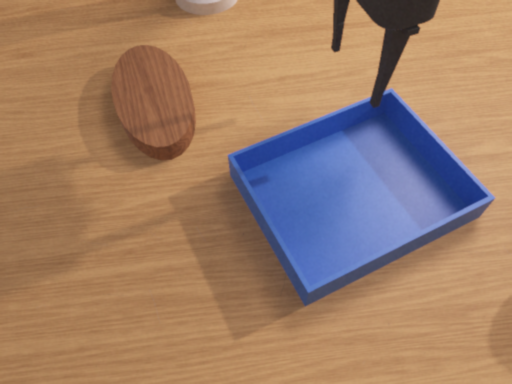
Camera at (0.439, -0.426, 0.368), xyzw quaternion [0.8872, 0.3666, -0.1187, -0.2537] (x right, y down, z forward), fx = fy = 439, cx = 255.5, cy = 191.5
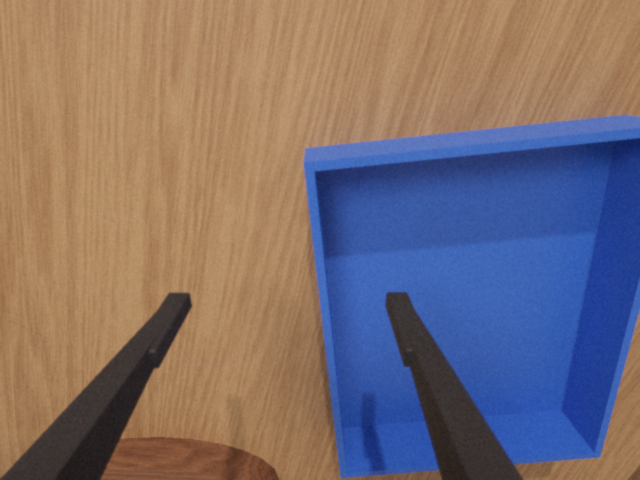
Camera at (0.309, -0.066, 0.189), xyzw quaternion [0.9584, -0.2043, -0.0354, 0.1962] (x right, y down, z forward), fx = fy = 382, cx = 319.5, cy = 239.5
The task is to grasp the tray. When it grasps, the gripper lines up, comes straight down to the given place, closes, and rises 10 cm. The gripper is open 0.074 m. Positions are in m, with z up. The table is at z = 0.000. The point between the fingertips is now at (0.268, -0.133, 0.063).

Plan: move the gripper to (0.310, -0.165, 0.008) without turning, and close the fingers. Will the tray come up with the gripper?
No.
